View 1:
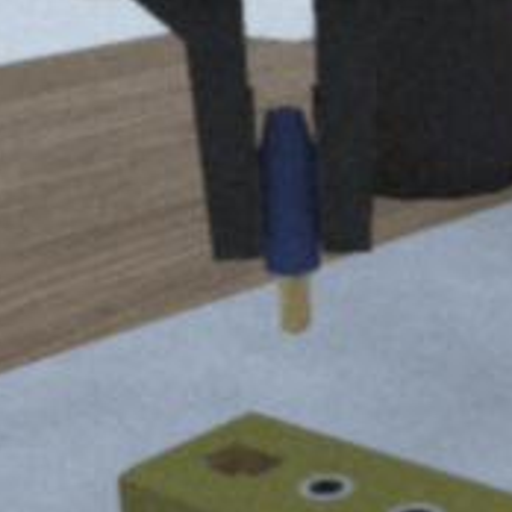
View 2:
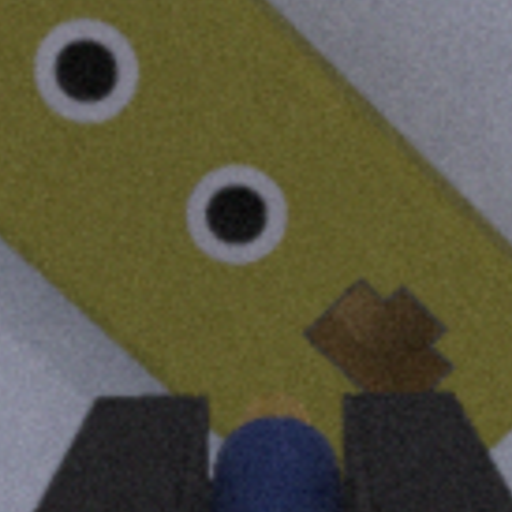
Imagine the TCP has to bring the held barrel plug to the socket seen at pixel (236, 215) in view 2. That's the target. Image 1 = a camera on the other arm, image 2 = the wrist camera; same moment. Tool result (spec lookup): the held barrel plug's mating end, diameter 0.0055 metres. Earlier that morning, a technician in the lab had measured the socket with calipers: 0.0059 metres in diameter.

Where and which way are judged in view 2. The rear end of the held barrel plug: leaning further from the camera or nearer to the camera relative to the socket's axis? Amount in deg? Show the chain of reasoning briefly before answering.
Tip at (275, 421)
10 mm back along its center line: (276, 470)
If it were straight, that would be at (276, 470)
The difference has a component of 0.0 px further from the camera
At about 12.44 px/mm, that's 0.0 / 12.44 = 0.0 mm
Its rear end leans asin(0.0 / 10) = 0° that way
Answer: 0°

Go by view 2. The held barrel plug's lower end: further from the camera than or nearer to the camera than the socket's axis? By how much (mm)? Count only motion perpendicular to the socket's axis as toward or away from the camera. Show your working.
View 2: tip at (275, 421), socket at (236, 215)
View 1: tip at (295, 329), socket at (326, 487)
Let g be the gap along the axis, d the offset away from view 2's camera, and s the offset to the right in view 2
s ≈ 3.8 mm
In view 2 it looks 16.3 mm out along the axis: 0.24 g + 0.97 d - 0.05 s = 16.3
In view 1 it looks 26.6 mm out along the axis: 0.9 g + 0.44 d = 26.6
Solving: g = 24.2 mm, d = 11.0 mm
Answer: 11.0 mm further
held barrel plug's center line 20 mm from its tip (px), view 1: (289, 215)
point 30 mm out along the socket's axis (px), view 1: (318, 317)
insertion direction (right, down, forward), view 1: [0.01, 0.96, 0.29]
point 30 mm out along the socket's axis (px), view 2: (229, 309)
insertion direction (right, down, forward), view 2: [-0.01, -0.30, 0.96]
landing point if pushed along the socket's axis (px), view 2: (274, 329)
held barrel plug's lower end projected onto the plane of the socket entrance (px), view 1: (302, 460)
